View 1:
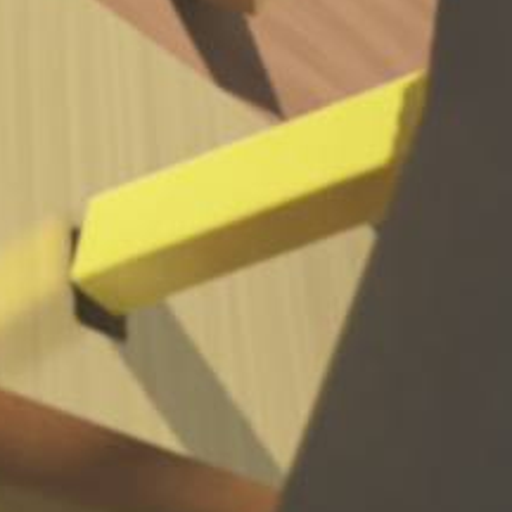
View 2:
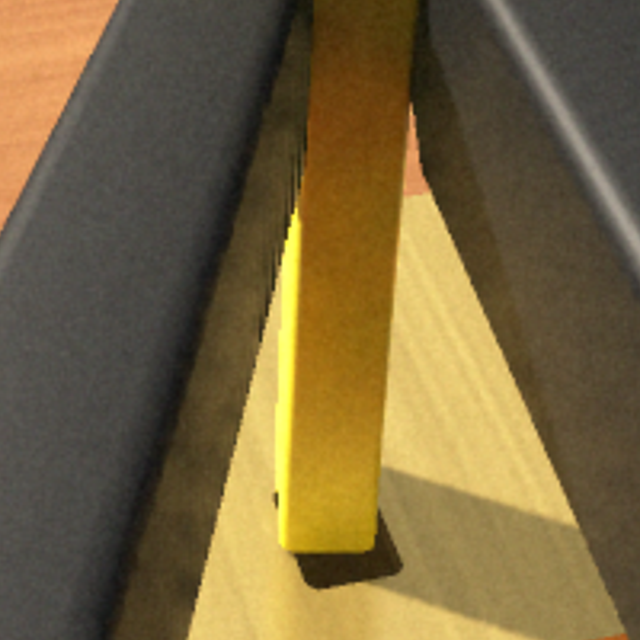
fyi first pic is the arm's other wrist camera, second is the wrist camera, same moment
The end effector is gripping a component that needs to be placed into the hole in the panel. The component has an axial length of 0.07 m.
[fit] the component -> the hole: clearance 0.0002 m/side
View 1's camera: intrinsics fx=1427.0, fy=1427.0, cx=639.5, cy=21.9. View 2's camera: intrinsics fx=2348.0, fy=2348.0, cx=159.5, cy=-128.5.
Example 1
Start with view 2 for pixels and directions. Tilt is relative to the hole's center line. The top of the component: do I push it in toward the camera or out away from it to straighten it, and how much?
Out away from the camera, 6 degrees
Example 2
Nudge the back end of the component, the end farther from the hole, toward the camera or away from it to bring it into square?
Away from it
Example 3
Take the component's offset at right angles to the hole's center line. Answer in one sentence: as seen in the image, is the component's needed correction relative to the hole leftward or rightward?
Its needed correction is rightward.
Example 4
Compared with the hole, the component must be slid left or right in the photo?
Right
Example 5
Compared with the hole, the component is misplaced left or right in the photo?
Left
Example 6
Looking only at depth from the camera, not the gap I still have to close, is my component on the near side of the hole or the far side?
It's on the far side.
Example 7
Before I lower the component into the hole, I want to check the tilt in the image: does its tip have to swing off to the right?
Yes
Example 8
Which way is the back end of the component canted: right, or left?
It's canted right.
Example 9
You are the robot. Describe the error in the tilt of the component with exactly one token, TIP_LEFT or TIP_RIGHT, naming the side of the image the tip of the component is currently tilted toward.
TIP_LEFT
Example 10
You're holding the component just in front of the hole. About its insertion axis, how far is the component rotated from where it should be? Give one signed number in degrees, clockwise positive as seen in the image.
+13°
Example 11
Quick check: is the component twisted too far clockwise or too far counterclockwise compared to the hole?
clockwise
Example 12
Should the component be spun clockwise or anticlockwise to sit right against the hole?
anticlockwise
